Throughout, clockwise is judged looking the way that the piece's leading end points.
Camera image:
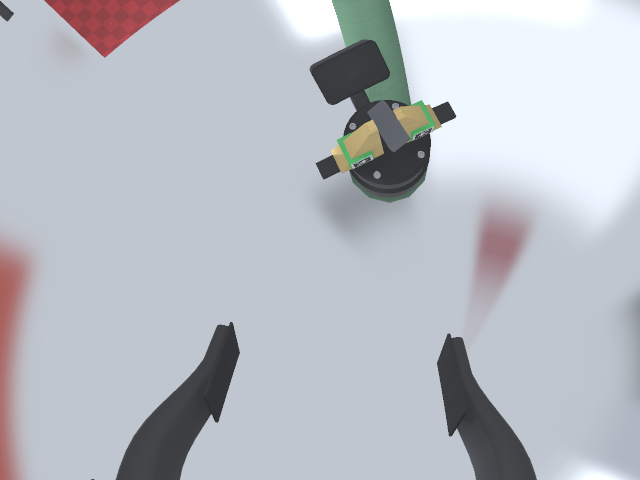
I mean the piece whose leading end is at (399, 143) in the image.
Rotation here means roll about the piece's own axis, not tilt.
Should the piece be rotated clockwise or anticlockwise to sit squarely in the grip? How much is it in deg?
20° anticlockwise

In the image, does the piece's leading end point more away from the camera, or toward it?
Toward
